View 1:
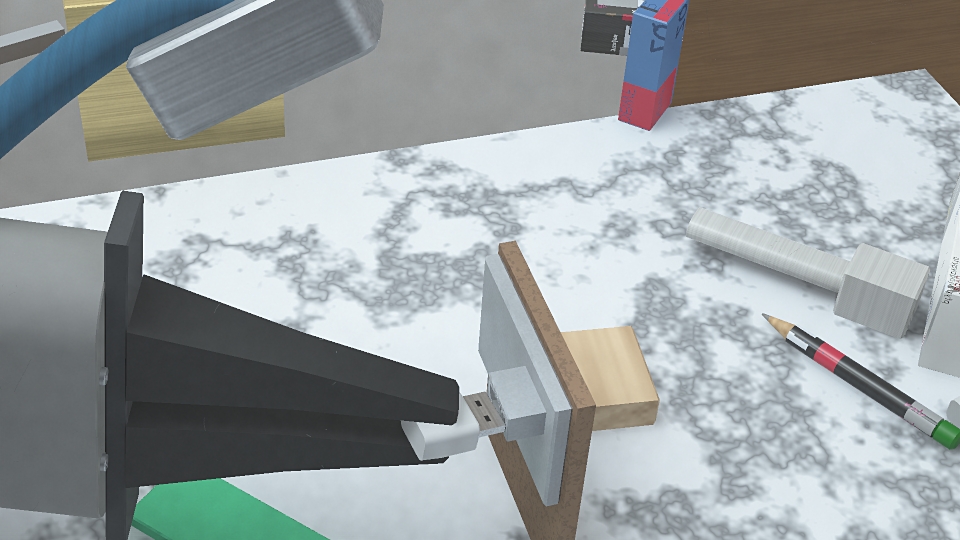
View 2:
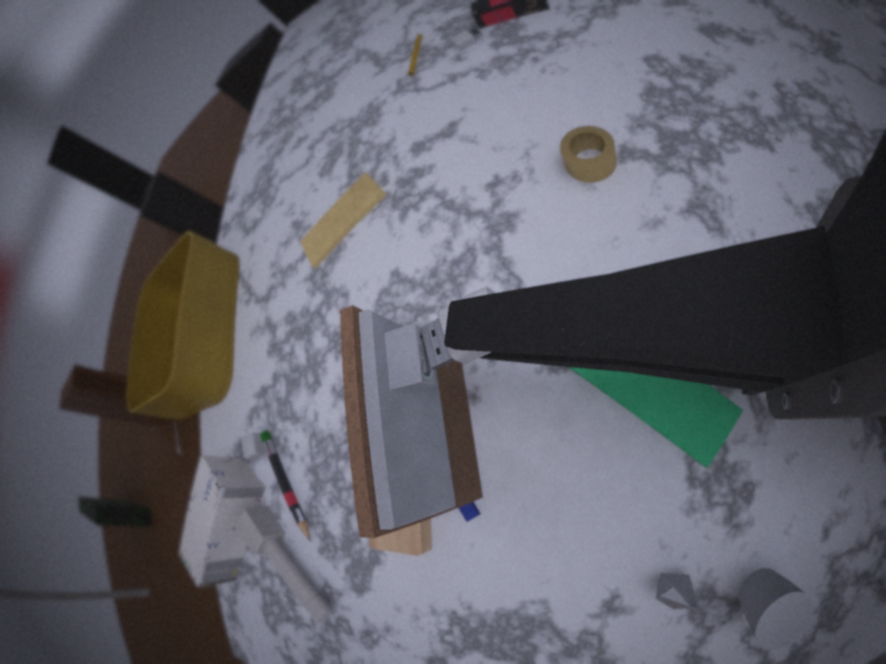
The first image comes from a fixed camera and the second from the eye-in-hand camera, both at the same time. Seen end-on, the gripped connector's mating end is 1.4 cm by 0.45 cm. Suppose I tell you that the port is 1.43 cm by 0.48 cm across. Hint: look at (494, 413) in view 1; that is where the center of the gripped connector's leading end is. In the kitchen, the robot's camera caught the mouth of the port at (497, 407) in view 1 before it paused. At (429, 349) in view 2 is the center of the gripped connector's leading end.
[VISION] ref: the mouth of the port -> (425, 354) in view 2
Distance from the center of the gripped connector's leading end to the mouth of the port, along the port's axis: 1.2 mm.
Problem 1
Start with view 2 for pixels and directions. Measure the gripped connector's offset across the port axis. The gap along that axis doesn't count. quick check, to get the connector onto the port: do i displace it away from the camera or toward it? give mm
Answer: toward the camera, 1.1 mm
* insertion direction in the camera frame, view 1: [0.95, -0.16, 0.26]
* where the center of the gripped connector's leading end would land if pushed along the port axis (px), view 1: (498, 412)
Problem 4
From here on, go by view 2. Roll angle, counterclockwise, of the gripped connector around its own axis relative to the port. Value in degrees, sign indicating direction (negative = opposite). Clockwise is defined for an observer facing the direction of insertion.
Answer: 0
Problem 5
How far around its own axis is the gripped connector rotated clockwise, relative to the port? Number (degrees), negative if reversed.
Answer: 0
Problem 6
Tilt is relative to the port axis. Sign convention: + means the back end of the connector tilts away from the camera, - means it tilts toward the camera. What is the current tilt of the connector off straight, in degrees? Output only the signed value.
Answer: -3
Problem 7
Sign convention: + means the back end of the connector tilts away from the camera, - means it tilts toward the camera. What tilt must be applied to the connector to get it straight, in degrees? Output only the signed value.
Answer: +3
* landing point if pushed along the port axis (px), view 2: (425, 350)
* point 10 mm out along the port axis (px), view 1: (464, 413)
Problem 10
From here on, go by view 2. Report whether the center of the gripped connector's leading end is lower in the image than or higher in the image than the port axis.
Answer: higher
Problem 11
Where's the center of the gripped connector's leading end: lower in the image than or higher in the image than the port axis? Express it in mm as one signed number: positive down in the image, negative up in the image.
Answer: -1.4
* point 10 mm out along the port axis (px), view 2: (453, 346)
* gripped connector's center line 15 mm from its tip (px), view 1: (447, 423)
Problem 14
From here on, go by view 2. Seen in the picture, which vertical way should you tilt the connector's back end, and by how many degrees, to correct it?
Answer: Down, 9°
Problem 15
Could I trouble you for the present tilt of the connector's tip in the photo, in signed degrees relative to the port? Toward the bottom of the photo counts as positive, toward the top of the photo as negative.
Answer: +9°
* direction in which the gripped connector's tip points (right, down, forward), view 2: [-0.80, 0.42, 0.43]
